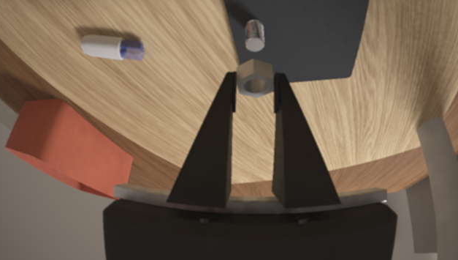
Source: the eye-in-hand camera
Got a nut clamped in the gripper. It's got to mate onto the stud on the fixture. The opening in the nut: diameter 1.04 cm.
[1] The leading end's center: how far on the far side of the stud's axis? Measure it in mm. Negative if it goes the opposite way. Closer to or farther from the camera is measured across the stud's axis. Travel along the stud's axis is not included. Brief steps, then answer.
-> Leading end at (255, 71), stud at (254, 45)
Gap along the axis ≈ 18.2 mm
Pushed straight on, it lands at (254, 46)
Its miss has a component of 1.0 px further from the camera
Scale that way ≈ 1.45 px/mm
Offset = 1.0 / 1.45 = 0.7 mm
So: 0.7
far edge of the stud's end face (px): (254, 51)
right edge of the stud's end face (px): (264, 44)
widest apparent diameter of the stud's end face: 18 px
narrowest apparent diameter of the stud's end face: 14 px
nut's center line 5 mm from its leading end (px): (255, 80)
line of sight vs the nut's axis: 50°
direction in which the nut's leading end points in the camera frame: [0.02, -0.80, 0.60]
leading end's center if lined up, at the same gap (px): (255, 70)
